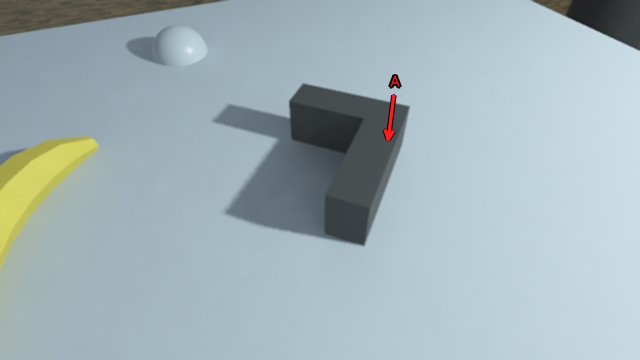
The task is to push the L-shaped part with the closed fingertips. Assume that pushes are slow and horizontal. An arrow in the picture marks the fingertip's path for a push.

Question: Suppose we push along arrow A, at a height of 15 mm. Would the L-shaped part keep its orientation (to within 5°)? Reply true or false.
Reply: false
